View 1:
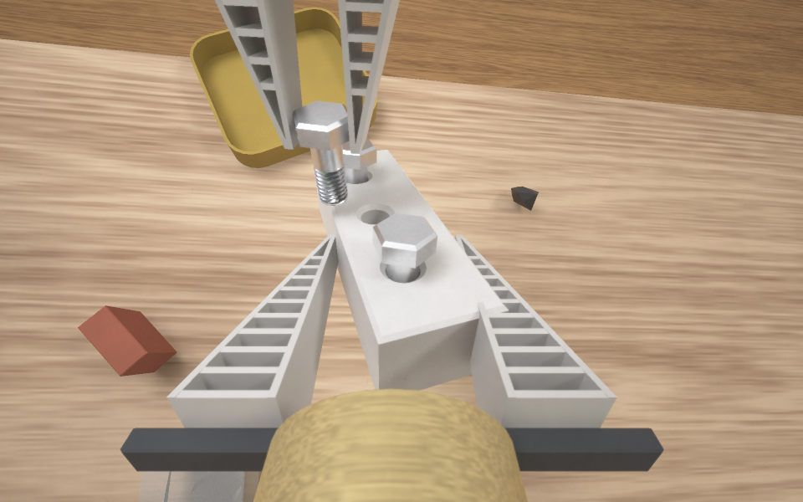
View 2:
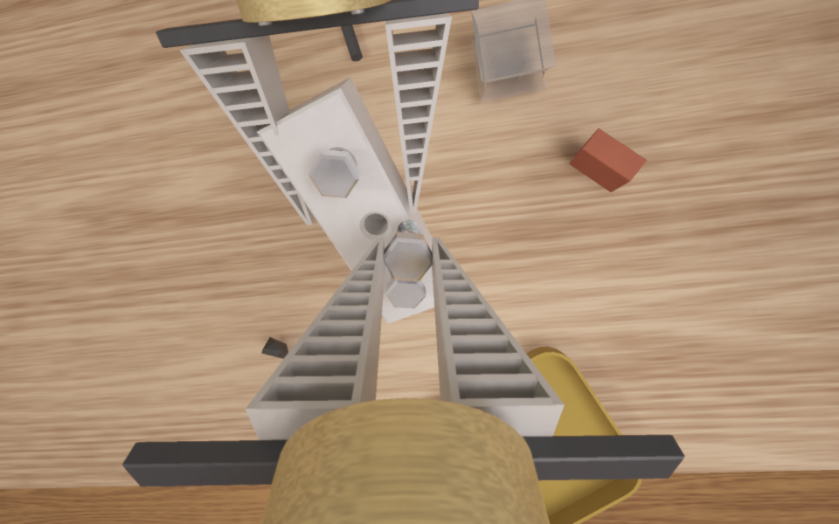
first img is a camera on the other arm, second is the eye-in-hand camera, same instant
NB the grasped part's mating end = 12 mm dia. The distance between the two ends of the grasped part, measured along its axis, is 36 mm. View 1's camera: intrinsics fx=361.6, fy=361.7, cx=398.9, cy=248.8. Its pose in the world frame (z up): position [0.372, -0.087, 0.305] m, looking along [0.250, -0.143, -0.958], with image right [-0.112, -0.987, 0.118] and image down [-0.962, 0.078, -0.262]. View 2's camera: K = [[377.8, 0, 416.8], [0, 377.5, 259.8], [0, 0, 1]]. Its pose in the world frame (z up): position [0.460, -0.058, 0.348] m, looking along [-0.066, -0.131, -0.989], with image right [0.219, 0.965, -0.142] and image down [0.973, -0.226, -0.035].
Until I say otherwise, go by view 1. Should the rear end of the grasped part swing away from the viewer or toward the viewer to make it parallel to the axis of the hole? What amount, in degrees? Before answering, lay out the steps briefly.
Tip at (333, 197)
30 mm back along its center line: (323, 129)
If it were straight, that would be at (326, 124)
The difference has a component of 4.5 px toward the viewer
At about 1.02 px/mm, that's 4.5 / 1.02 = 4.4 mm
Its rear end leans asin(4.4 / 30) = 8° that way, so its tip points away from the viewer
Final answer: 8° away

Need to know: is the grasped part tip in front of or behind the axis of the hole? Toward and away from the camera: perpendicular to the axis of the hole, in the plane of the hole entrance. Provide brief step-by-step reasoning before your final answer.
View 1: tip at (333, 197), hole at (375, 213)
View 2: tip at (408, 230), hole at (375, 226)
Let g be the gap along the axis, d the offset away from view 1's camera, and s the offset to the right in view 1
s ≈ -16.8 mm
In view 1 it looks 6.9 mm out along the axis: 0.84 g + 0.54 d + 0.04 s = 6.9
In view 2 it looks -0.7 mm out along the axis: 0.48 g + 0.8 d + 0.37 s = -0.7
Solving: g = 7.5 mm, d = 2.4 mm
Final answer: behind

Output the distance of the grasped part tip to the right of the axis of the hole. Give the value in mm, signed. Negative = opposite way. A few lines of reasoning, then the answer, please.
Tip at (333, 197), hole at (375, 213)
Gap along the axis ≈ 7.4 mm
Pushed straight in, it lands at (335, 212)
Its miss has a component of 40.0 px to the left
Scale that way ≈ 2.38 px/mm
Offset = 40.0 / 2.38 = 16.8 mm
Final answer: -16.8
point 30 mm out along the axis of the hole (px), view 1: (374, 145)
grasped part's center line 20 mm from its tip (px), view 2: (408, 246)
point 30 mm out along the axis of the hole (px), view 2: (370, 258)
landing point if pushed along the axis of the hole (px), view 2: (408, 223)
